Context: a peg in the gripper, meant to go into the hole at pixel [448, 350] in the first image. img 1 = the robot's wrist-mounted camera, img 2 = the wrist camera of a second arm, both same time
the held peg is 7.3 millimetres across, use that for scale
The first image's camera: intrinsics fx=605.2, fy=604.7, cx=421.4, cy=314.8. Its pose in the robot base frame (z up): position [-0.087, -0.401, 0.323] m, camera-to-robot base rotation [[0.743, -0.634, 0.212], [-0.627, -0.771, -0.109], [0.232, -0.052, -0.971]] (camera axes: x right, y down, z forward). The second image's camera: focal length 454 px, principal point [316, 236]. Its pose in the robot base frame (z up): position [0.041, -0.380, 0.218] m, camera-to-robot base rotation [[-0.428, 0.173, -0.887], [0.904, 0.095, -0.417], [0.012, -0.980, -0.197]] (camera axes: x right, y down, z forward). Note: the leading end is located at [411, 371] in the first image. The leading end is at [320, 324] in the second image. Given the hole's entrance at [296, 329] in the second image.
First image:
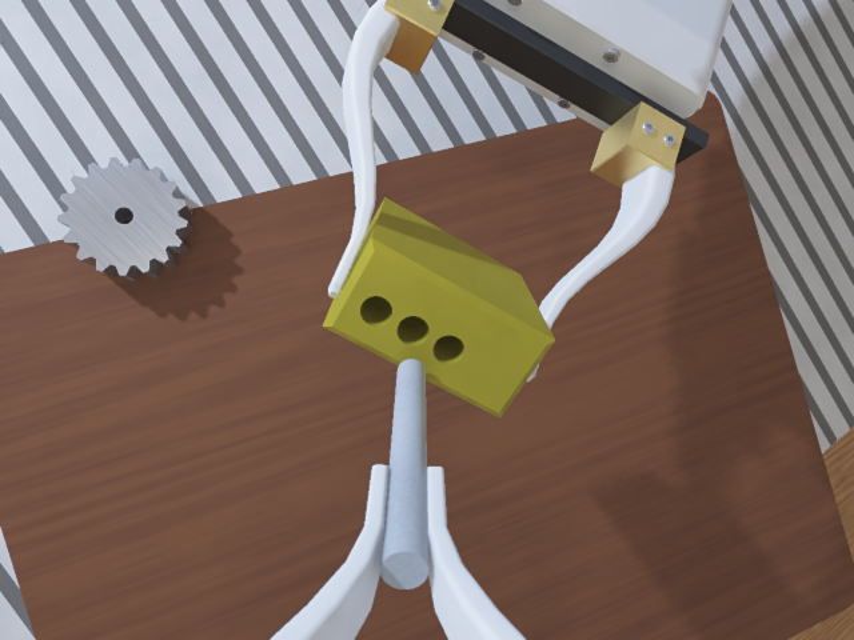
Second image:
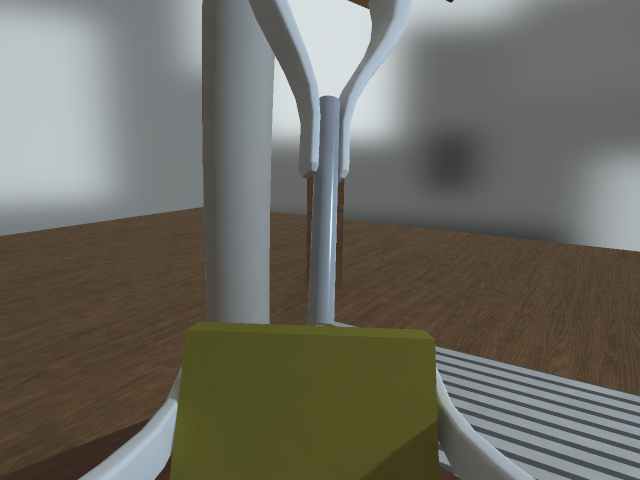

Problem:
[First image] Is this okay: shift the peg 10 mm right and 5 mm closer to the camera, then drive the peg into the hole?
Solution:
Yes. It's already straight, so go ahead.
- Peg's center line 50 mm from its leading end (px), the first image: [407, 493]
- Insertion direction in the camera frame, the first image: [0.00, -0.35, 0.94]
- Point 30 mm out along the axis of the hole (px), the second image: [302, 216]
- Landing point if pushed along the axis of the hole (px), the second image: [320, 332]
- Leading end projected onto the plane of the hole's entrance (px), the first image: [411, 368]
